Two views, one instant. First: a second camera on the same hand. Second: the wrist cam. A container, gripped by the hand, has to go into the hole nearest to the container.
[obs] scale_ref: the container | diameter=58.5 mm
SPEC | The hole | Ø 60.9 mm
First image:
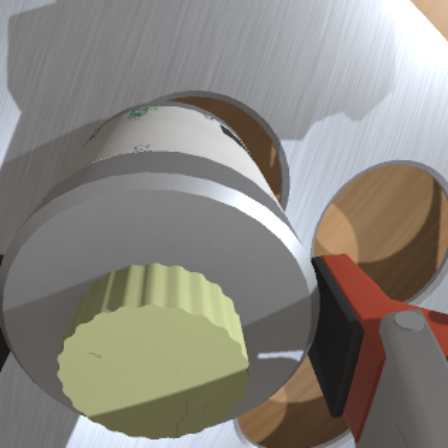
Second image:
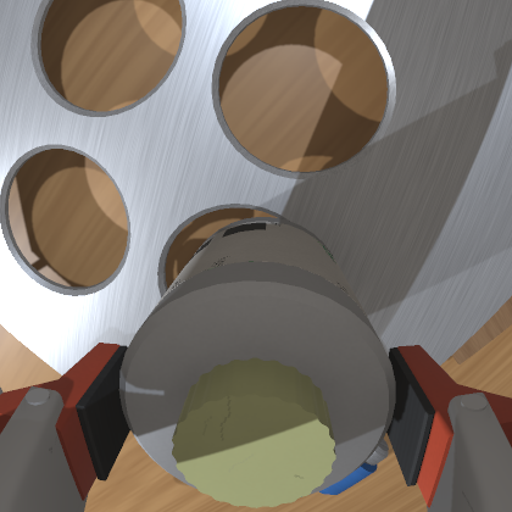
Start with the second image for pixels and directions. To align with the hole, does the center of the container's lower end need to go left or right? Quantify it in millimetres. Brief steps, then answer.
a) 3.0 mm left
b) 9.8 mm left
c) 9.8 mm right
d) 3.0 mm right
Leading end at (263, 293), hole at (238, 285)
Gap along the axis ≈ 5.4 mm
Pushed straight in, it lands at (264, 286)
Its miss has a component of 25.4 px right
Scale that way ≈ 2.59 px/mm
Offset = 25.4 / 2.59 = 9.8 mm
Answer: b
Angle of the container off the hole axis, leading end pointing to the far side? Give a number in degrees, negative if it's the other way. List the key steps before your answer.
If it were straight, the container would be seen about 27° from end-on
It's seen about 20° from end-on
Its rear end leans 27 - 20 = 7° to the near side, so its leading end points to the far side
Answer: 7
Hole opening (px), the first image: (194, 188)
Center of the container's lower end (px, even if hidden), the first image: (165, 190)
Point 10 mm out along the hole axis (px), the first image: (196, 195)
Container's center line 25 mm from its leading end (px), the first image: (162, 221)
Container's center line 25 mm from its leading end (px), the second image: (261, 320)
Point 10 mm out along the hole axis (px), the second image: (236, 297)
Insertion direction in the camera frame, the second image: [0.01, -0.28, 0.96]
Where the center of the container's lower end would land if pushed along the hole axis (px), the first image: (165, 186)
